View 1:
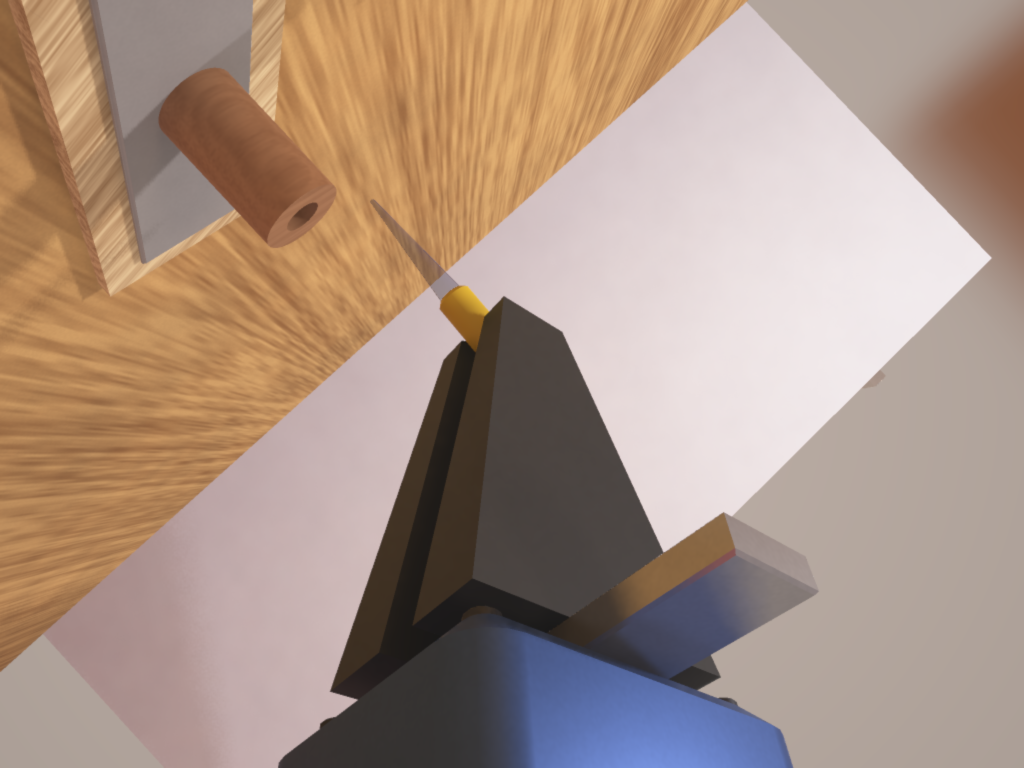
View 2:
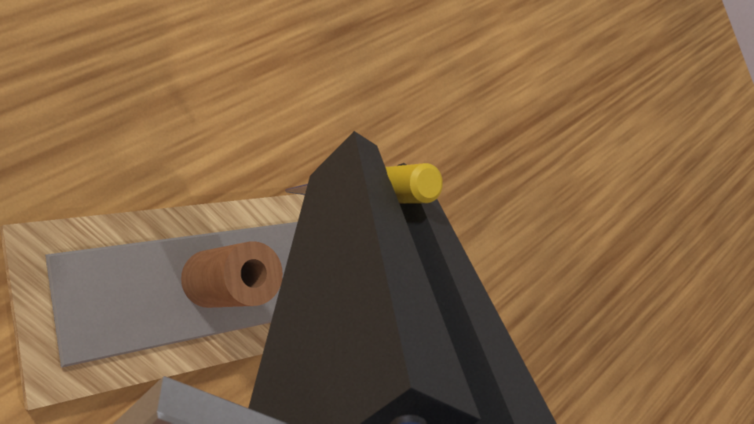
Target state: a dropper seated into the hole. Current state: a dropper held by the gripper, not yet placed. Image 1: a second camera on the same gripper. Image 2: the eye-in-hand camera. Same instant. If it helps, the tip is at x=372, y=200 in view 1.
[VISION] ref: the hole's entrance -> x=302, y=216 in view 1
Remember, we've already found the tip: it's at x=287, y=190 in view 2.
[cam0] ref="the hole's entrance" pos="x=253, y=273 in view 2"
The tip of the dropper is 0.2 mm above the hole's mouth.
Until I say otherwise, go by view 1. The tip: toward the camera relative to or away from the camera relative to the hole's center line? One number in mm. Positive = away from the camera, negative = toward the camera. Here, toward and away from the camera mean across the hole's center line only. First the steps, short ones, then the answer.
View 1: tip at x=372, y=200, hole at x=302, y=216
View 2: tip at x=287, y=190, hole at x=253, y=273
Let g be the gap along the axis, d the offset away from view 1's camera, and s the offset to the right in view 1
s ≈ 13.1 mm
In view 1 it looks 7.4 mm out along the axis: 0.94 g + 0.33 d - 0.01 s = 7.4
In view 2 it looks 11.7 mm out along the axis: 0.44 g + 0.78 d - 0.44 s = 11.7
Solving: g = 0.2 mm, d = 22.3 mm
Answer: 22.3
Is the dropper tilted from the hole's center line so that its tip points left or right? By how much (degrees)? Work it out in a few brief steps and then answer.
Tip at x=372, y=200
30 mm back along its center line: x=454, y=298
If it were straight, that would be at x=462, y=297
The difference has a component of 7.3 px left
At about 4.48 px/mm, that's 7.3 / 4.48 = 1.6 mm
Its back end leans asin(1.6 / 30) = 3° that way, so its tip points right
Answer: right, 3 degrees
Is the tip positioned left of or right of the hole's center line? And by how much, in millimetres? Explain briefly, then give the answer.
Tip at x=372, y=200, hole at x=302, y=216
Gap along the axis ≈ 0.2 mm
Pushed straight in, it lands at x=371, y=199
Its miss has a component of 61.4 px right
Scale that way ≈ 4.7 px/mm
Offset = 61.4 / 4.7 = 13.1 mm
Answer: right, 13.1 mm
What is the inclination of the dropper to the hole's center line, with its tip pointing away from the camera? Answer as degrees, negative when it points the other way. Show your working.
Tip at x=372, y=200
30 mm back along its center line: x=454, y=298
If it were straight, that would be at x=462, y=297
The difference has a component of 2.8 px toward the camera
At about 0.67 px/mm, that's 2.8 / 0.67 = 4.2 mm
Its back end leans asin(4.2 / 30) = 8° that way, so its tip points away from the camera
Answer: 8
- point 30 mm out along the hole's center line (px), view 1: x=405, y=326
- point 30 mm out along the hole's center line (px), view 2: x=308, y=266
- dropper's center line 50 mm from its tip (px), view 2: x=375, y=185
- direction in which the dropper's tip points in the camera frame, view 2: [-0.50, 0.00, 0.86]
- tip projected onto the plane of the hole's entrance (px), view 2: x=286, y=190
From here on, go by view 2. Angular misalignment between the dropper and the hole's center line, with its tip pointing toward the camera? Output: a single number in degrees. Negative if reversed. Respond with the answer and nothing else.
-6
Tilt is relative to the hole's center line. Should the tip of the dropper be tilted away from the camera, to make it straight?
No
